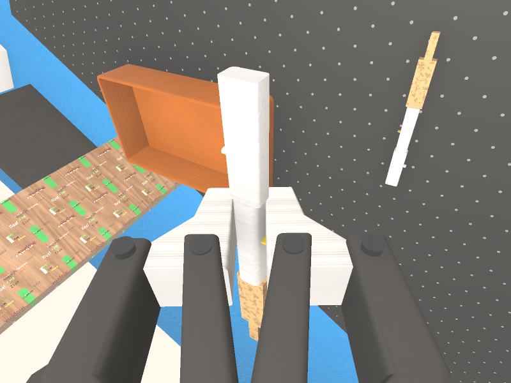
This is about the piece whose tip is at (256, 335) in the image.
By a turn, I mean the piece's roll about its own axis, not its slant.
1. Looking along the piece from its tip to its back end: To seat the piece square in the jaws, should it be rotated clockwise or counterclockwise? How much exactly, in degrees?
31° clockwise

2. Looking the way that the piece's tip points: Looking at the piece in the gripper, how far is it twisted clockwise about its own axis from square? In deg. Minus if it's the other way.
31

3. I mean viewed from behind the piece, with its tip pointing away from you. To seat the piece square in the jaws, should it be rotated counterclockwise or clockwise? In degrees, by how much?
31° counterclockwise

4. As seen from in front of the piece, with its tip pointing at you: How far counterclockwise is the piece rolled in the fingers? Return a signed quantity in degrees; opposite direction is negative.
31
